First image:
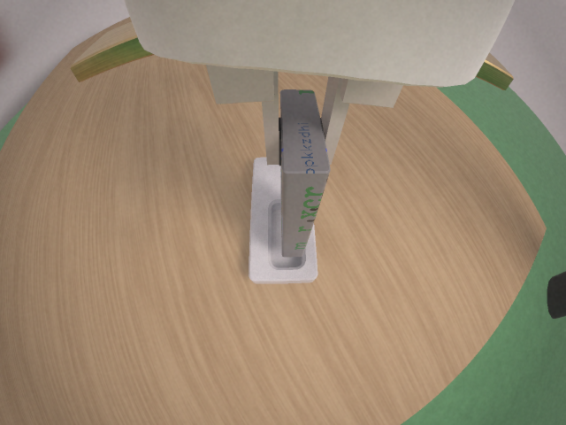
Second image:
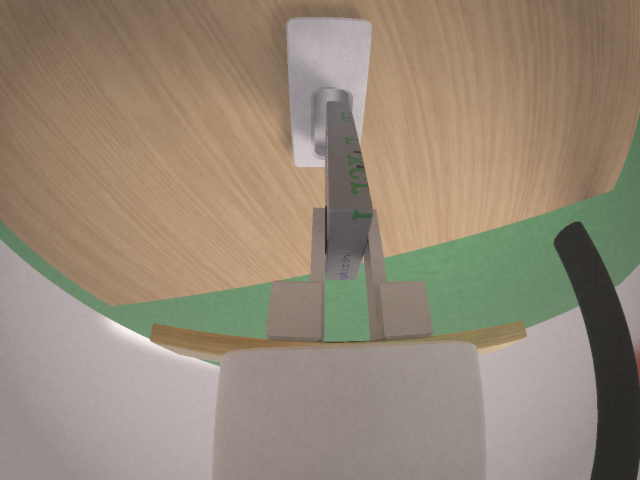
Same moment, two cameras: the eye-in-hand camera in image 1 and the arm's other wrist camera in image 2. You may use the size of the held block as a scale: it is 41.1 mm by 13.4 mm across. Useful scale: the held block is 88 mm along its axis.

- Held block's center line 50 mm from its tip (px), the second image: (341, 183)
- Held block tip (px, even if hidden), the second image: (336, 132)
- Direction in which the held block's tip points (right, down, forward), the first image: [0.00, 0.47, 0.89]
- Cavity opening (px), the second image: (330, 126)
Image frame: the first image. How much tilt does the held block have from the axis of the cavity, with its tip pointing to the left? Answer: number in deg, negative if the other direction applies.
0
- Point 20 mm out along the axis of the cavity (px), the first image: (286, 220)
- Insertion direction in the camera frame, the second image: [0.02, -0.77, 0.64]
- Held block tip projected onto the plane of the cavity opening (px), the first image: (290, 231)
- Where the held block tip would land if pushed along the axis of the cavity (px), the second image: (336, 125)
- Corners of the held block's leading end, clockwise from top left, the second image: (327, 101), (349, 102), (344, 159), (325, 158)
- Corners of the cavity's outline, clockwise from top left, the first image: (270, 201), (299, 201), (303, 266), (270, 267)
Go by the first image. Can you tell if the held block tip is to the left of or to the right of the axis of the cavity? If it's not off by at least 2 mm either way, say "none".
Right
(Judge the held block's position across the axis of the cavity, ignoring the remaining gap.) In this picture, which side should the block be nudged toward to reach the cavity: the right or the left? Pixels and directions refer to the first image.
It should be nudged toward the left.
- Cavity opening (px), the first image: (286, 232)
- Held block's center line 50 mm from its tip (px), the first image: (295, 185)
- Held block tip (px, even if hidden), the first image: (291, 226)
